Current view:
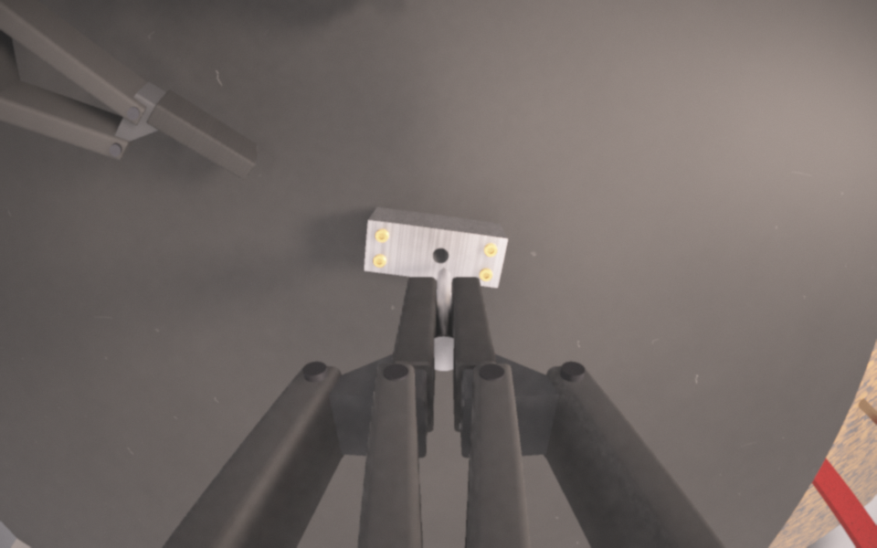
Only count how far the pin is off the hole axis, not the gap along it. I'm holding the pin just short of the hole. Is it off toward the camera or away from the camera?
It's off away from the camera.

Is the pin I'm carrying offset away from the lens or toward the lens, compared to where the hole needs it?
It's offset away from the lens.

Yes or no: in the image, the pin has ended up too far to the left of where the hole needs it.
No
